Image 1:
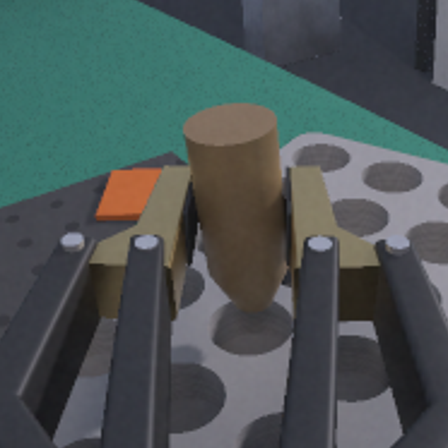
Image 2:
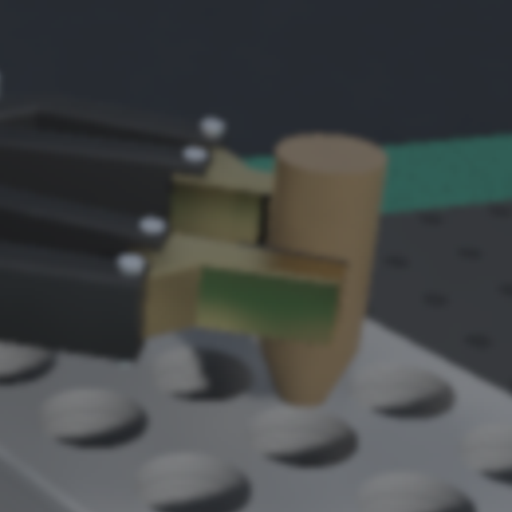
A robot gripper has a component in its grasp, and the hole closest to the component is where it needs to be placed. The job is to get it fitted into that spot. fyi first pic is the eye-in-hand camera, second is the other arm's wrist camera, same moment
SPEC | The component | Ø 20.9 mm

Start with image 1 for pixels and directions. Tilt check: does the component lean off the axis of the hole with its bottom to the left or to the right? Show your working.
Bottom at [253, 299]
50 mm back along its center line: [231, 133]
If it were straight, that would be at [241, 131]
The difference has a component of 10.6 px to the left
At about 4.47 px/mm, that's 10.6 / 4.47 = 2.4 mm
Its upper end leans asin(2.4 / 50) = 3° that way, so its bottom points to the right
Final answer: Right
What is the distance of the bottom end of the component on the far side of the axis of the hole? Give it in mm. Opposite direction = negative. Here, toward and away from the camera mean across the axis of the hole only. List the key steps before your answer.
Image 1: bottom at [253, 299], hole at [250, 325]
Image 2: bottom at [301, 395], hole at [302, 436]
Let g be the gap along the axis, d the offset away from image 1's camera, and s the offset to the right in image 1
s ≈ 1.4 mm
In image 1 it looks 6.9 mm out along the axis: 0.72 g + 0.69 d = 6.9
In image 2 it looks -1.3 mm across the axis (right is positive): 1.0 d - 0.04 s = -1.3
Solving: g = 10.8 mm, d = -1.2 mm
Final answer: -1.2
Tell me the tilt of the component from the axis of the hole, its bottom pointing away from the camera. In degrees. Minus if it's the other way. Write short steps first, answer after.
Bottom at [253, 299]
50 mm back along its center line: [231, 133]
If it were straight, that would be at [241, 131]
The difference has a component of 1.0 px nearer to the camera
At about 1.97 px/mm, that's 1.0 / 1.97 = 0.5 mm
Its upper end leans asin(0.5 / 50) = 1° that way, so its bottom points further from the camera
Final answer: 1
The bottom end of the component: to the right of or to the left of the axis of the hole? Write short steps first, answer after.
Bottom at [253, 299], hole at [250, 325]
Gap along the axis ≈ 10.7 mm
Pushed straight in, it lands at [255, 327]
Its miss has a component of 5.0 px to the right
Scale that way ≈ 3.63 px/mm
Offset = 5.0 / 3.63 = 1.4 mm
Final answer: Right
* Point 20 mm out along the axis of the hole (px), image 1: [245, 270]
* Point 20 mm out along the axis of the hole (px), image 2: [313, 354]
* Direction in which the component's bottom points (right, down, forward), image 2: [-0.03, 0.86, 0.51]
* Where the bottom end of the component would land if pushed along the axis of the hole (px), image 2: [295, 439]
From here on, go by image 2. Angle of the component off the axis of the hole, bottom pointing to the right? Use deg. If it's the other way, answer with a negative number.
0
